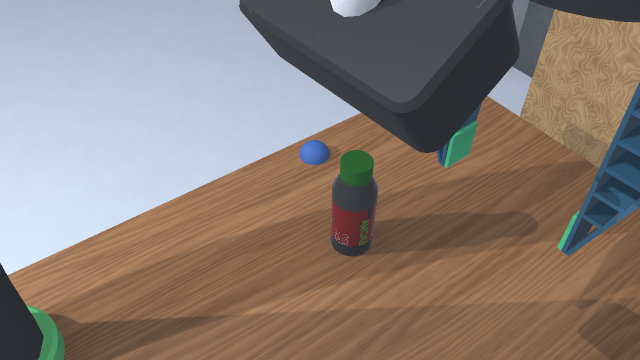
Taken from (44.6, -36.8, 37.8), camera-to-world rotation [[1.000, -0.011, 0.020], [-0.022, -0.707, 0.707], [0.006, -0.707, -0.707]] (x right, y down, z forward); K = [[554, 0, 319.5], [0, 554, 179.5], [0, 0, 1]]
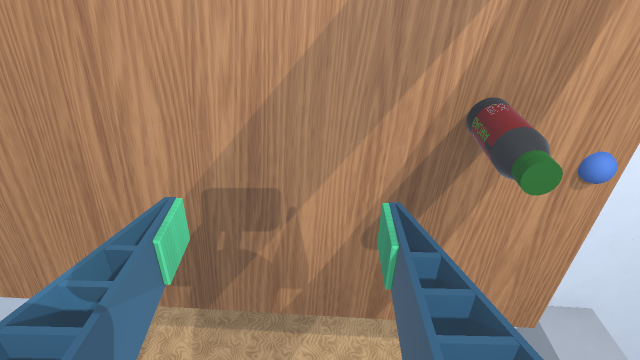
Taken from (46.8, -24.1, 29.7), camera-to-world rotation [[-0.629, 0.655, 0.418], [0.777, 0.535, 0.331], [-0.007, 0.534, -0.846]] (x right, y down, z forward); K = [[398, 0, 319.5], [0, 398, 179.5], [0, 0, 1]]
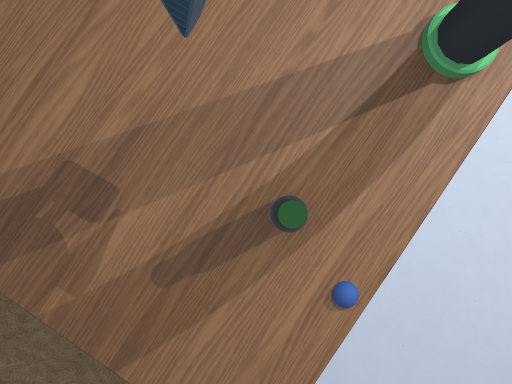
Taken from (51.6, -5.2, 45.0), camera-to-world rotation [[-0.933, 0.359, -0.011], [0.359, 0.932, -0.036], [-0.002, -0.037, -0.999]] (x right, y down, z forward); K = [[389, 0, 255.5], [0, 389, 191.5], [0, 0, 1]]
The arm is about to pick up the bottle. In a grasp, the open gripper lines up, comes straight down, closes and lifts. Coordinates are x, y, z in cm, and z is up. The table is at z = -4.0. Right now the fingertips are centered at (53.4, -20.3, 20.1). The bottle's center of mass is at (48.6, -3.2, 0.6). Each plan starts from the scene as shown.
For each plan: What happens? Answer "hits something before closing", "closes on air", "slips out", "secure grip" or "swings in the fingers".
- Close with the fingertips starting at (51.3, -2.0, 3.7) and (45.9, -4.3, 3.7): secure grip
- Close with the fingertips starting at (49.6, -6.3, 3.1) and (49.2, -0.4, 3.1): secure grip
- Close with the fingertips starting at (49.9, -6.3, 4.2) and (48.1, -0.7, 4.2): secure grip
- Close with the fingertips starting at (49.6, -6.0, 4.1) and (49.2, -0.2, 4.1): secure grip
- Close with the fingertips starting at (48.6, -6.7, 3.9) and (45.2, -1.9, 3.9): slips out
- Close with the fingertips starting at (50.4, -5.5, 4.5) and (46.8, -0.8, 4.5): secure grip
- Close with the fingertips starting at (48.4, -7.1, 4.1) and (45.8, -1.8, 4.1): slips out
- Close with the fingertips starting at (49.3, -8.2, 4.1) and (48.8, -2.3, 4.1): hits something before closing
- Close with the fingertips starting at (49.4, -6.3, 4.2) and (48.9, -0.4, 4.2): secure grip
